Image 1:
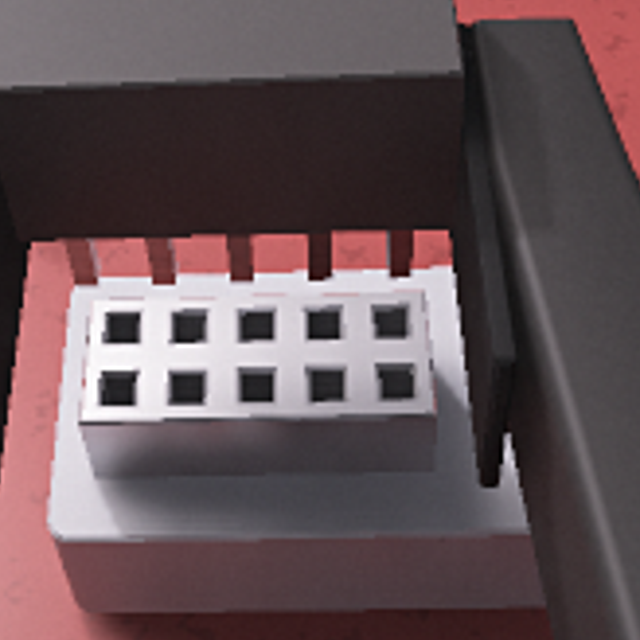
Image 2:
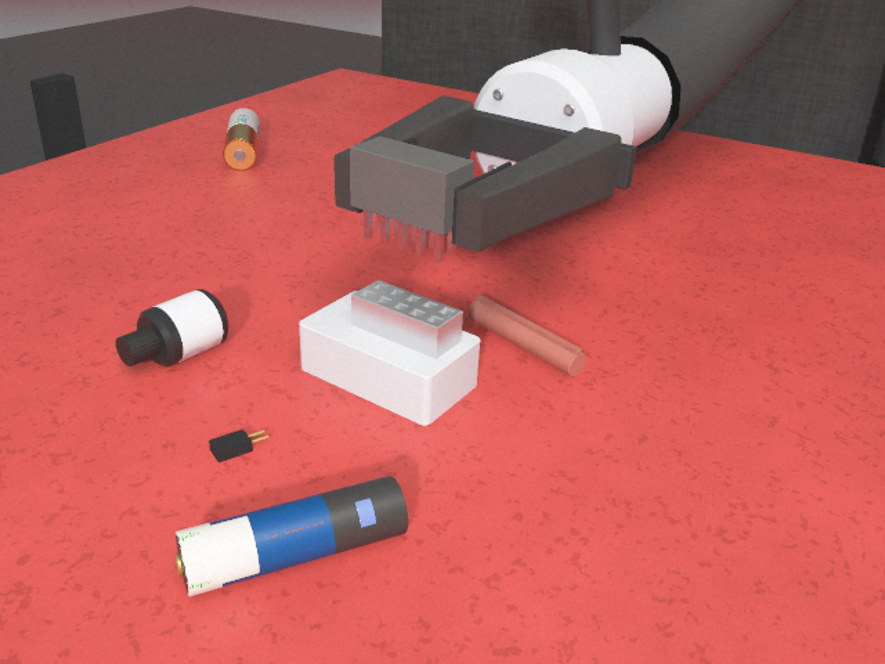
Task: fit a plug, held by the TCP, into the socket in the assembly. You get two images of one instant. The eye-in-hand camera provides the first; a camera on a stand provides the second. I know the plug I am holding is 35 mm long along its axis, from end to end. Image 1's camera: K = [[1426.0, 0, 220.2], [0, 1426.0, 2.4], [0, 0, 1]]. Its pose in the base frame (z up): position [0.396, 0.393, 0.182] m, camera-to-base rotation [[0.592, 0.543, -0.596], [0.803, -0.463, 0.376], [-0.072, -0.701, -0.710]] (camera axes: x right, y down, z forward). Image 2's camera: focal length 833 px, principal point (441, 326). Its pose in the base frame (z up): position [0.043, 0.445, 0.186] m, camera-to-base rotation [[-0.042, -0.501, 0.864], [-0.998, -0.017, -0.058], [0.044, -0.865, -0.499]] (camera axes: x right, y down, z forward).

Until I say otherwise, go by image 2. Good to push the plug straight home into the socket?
Yes. It's lined up and straight, so push it straight in.
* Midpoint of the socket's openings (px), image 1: (256, 354)
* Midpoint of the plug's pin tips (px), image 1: (242, 240)
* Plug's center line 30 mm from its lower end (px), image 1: (223, 44)
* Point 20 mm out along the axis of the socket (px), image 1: (246, 255)
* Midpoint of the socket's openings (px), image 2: (406, 302)
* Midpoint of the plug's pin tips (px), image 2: (409, 245)
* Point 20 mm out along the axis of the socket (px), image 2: (407, 254)
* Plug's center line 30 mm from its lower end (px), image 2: (410, 166)
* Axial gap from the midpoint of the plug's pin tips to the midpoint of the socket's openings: 24 mm
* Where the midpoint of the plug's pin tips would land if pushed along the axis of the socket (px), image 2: (407, 302)
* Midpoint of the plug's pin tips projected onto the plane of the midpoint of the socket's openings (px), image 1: (255, 358)
